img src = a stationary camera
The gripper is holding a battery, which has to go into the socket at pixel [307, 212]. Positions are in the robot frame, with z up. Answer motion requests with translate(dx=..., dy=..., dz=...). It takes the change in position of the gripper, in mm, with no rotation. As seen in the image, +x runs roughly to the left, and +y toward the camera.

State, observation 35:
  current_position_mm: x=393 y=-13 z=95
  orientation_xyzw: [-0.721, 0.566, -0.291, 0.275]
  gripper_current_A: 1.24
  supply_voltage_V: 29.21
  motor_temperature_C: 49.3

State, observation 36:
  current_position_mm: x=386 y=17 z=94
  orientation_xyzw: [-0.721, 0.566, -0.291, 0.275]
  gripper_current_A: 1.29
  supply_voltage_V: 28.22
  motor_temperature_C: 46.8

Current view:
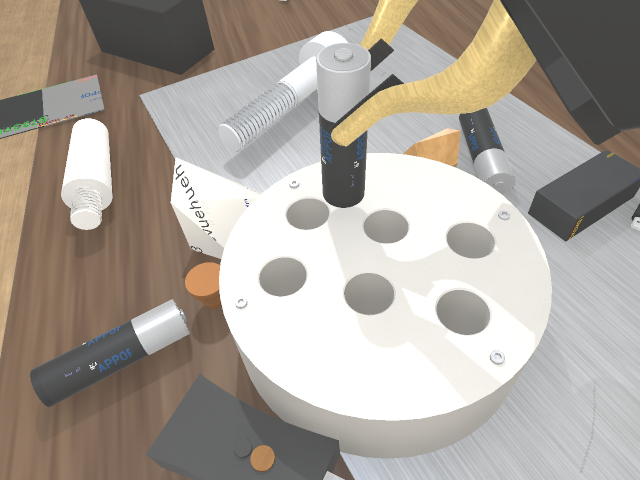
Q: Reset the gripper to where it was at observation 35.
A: translate(dx=7, dy=-30, dz=1)
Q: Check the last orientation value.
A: [-0.721, 0.566, -0.291, 0.275]
